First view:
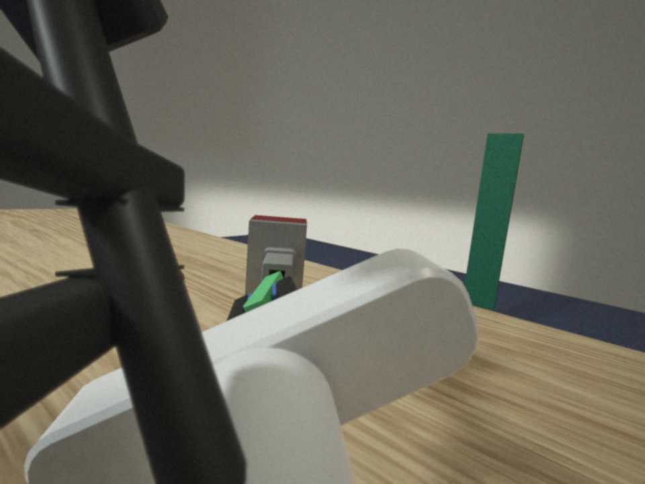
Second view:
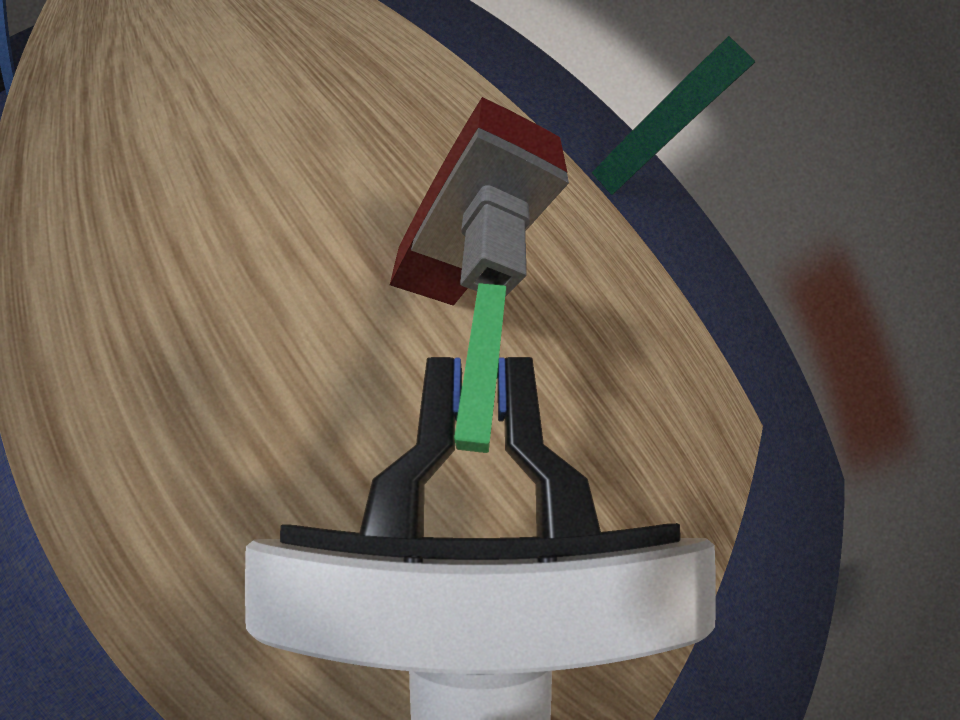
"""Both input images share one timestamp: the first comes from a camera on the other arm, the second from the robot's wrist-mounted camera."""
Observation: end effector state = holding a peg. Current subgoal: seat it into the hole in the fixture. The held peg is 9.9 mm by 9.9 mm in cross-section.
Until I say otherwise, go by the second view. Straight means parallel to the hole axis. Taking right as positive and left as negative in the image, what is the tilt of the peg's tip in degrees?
4°

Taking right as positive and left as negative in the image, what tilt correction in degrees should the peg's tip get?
-4°

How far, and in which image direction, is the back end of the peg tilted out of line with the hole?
4° to the left

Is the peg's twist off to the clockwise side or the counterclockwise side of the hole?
counterclockwise

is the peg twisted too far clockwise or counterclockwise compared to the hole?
counterclockwise

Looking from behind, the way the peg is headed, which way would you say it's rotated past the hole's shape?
Counterclockwise.

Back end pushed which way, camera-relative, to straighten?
Away from the camera.

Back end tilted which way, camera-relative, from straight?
Toward the camera.

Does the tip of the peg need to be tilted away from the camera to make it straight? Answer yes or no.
no
